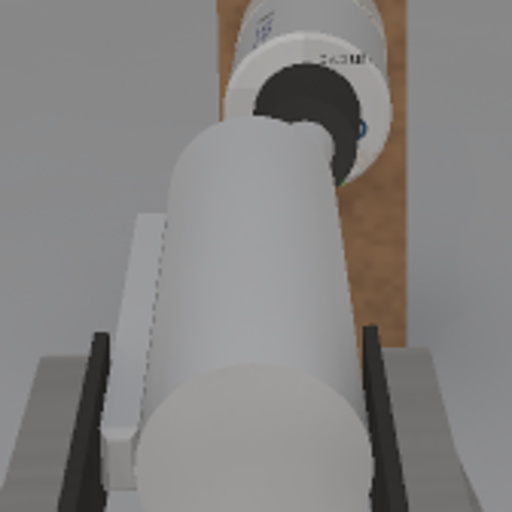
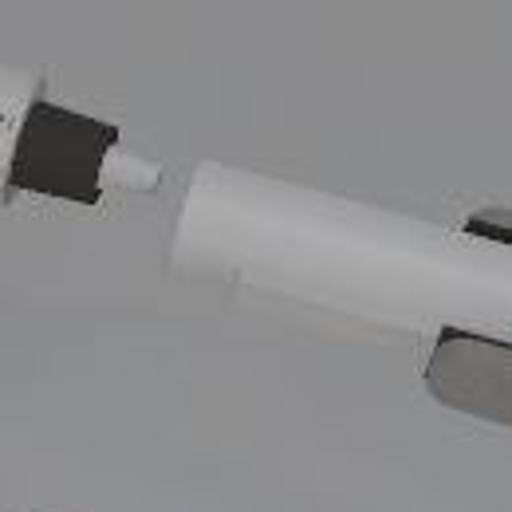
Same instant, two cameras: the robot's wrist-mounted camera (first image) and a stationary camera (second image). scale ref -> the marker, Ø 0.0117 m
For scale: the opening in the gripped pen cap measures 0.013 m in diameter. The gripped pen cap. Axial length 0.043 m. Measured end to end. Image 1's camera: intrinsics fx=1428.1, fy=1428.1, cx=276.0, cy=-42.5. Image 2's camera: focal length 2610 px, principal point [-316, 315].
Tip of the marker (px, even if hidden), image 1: [303, 174]
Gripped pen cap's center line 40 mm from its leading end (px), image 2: [501, 307]
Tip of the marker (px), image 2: [158, 182]
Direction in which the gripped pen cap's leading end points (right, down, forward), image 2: [-0.93, -0.29, 0.21]
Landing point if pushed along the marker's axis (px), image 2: [147, 206]
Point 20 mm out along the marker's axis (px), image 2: [312, 227]
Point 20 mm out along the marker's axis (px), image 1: [297, 261]
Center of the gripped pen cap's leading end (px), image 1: [252, 191]
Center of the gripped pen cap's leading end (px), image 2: [182, 216]
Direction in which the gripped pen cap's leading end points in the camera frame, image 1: [-0.02, -0.26, 0.97]
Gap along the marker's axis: 4.6 mm
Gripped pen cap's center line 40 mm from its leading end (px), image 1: [254, 443]

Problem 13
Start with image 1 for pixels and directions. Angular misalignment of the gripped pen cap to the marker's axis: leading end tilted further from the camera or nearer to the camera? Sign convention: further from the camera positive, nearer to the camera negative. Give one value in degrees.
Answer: -2

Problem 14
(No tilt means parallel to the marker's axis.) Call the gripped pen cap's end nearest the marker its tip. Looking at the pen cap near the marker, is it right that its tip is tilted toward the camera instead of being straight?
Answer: Yes
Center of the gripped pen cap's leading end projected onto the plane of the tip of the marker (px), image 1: [255, 173]

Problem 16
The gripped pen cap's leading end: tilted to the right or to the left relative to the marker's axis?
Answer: Left

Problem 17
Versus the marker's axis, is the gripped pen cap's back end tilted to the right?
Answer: Yes

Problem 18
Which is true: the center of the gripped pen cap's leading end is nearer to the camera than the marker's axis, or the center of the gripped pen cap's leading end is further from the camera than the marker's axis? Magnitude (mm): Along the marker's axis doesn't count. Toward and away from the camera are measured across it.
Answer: Further, 0.5 mm

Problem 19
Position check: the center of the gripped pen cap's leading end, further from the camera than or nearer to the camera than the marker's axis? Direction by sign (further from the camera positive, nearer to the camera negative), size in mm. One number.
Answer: 0.5

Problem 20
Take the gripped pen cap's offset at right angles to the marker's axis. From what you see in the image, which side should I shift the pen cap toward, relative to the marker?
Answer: The right

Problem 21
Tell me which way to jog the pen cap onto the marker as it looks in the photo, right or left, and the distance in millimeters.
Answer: Right, 4.6 millimeters
